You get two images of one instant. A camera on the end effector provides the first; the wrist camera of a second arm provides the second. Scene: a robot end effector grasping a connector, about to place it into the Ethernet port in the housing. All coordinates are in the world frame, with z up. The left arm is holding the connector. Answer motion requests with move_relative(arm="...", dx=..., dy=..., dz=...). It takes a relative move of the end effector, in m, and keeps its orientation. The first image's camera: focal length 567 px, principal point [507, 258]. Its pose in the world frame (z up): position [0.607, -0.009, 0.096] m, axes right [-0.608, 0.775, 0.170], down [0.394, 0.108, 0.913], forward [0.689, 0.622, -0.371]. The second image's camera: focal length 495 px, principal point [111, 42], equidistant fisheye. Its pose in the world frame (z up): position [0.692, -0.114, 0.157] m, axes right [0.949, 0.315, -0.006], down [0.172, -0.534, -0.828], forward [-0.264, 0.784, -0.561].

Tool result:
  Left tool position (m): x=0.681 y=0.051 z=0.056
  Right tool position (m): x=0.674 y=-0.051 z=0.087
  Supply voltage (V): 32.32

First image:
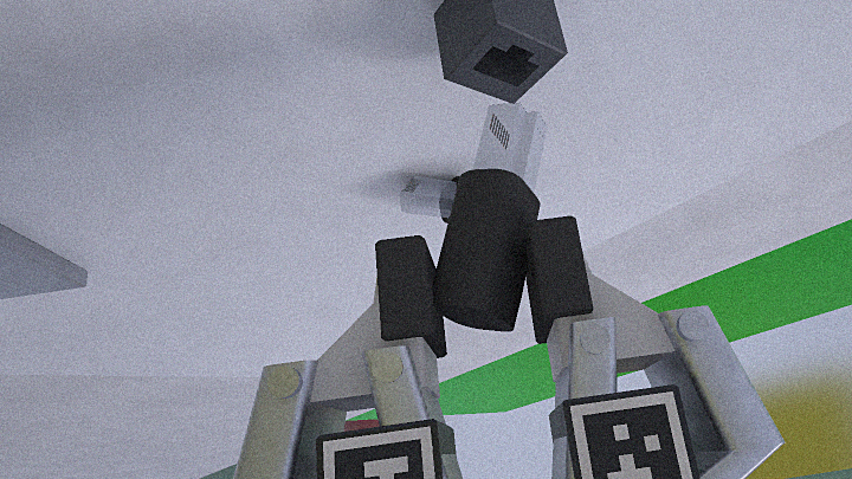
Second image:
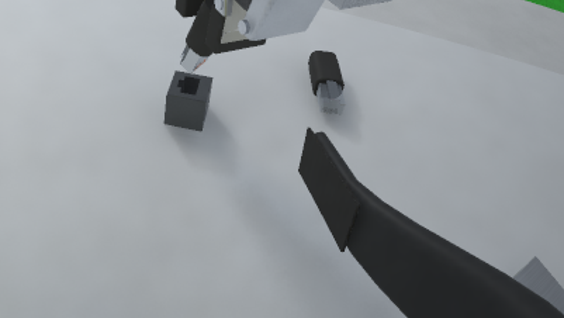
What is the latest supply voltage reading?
32.32 V
